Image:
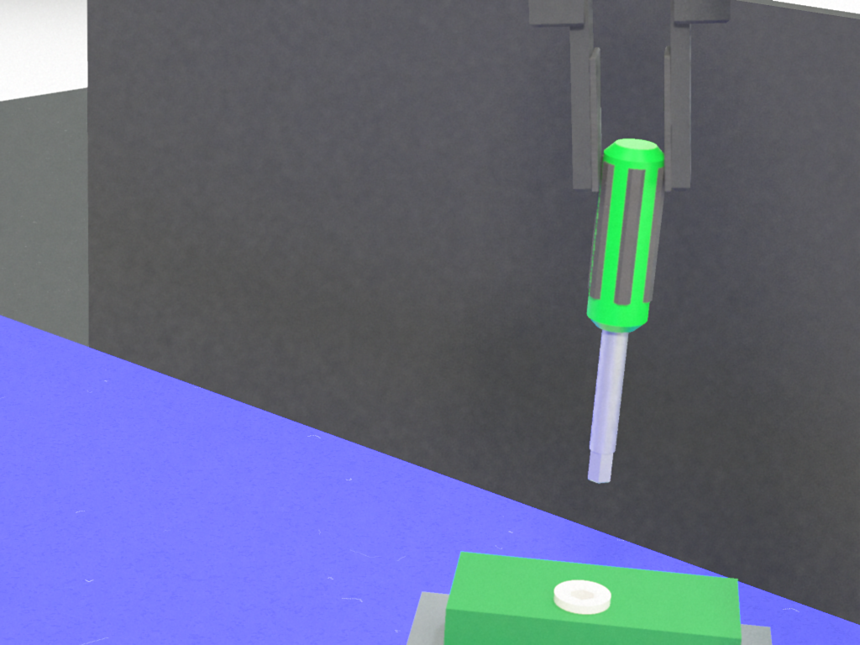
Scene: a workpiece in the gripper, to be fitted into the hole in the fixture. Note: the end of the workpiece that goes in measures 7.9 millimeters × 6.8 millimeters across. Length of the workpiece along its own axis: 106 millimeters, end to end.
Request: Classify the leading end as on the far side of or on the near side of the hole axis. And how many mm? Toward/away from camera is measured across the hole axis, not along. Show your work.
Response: Leading end at (599, 478), hole at (582, 593)
Gap along the axis ≈ 40.1 mm
Pushed straight in, it lands at (588, 597)
Its miss has a component of 3.4 px to the near side
Scale that way ≈ 1.41 px/mm
Offset = 3.4 / 1.41 = 2.4 mm
=> 2.4 mm to the near side

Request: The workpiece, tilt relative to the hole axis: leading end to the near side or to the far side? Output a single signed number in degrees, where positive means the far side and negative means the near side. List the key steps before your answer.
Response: If it were straight, the workpiece would be seen about 67° from end-on
It's seen about 66° from end-on
Its top leans 67 - 66 = 1° to the near side, so its leading end points to the far side
=> 1

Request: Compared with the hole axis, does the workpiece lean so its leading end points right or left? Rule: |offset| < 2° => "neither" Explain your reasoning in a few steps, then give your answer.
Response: Leading end at (599, 478)
50 mm back along its center line: (616, 325)
If it were straight, that would be at (612, 324)
The difference has a component of 4.0 px right
At about 3.37 px/mm, that's 4.0 / 3.37 = 1.2 mm
Its top leans asin(1.2 / 50) = 1° that way, so its leading end points left
=> neither
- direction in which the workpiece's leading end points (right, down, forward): [-0.07, 0.94, 0.33]
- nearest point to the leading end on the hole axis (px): (592, 475)
